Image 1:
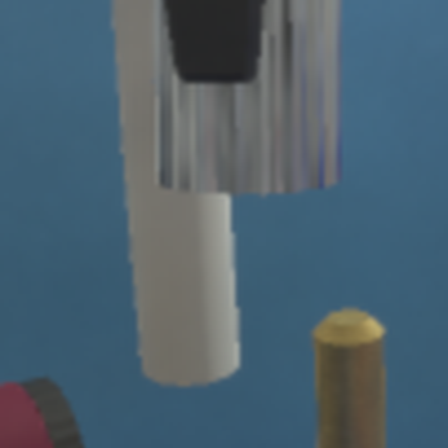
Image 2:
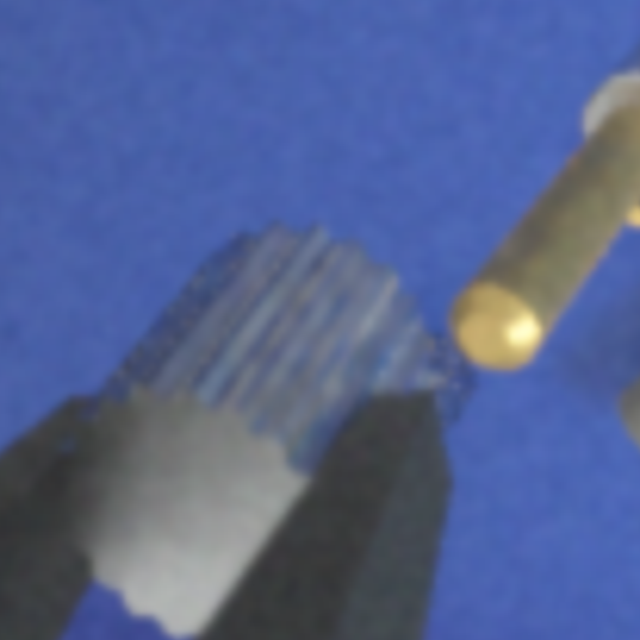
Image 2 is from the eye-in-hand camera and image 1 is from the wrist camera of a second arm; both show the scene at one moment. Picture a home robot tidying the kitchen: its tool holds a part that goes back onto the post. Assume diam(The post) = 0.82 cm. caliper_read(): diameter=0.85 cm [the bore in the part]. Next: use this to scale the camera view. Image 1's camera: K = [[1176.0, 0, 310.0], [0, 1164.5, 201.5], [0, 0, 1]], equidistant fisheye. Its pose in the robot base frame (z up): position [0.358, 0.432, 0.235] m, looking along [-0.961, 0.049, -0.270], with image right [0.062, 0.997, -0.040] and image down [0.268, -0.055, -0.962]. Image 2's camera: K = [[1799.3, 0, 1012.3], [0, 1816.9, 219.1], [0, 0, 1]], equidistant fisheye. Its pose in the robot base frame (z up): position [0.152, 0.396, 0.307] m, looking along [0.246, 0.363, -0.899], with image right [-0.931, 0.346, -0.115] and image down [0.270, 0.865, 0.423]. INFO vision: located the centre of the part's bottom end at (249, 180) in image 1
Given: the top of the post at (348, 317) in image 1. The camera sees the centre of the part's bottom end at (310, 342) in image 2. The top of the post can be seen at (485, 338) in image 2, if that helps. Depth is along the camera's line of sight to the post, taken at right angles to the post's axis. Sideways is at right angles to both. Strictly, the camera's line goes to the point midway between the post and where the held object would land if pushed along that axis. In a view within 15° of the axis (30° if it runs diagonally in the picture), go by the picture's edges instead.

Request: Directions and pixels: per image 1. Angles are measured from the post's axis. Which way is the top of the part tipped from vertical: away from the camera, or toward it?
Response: away
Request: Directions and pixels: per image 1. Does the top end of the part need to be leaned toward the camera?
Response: Yes
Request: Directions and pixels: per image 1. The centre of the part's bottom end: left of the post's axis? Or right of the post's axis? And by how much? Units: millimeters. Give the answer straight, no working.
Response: 10.3 mm left
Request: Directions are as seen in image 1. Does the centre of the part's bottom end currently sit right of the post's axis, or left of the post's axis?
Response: left
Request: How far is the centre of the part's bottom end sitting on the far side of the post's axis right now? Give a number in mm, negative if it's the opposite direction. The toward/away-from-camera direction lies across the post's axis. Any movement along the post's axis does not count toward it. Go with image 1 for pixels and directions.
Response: -3.2
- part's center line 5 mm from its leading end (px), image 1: (248, 135)
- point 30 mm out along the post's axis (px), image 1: (339, 60)
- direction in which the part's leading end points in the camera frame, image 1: [0.01, 0.99, 0.16]
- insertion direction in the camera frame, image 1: [0.04, 0.96, 0.27]
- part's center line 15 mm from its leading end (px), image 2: (239, 449)
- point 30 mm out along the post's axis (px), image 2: (336, 542)
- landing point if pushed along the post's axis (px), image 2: (403, 239)
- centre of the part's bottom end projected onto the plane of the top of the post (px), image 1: (257, 331)
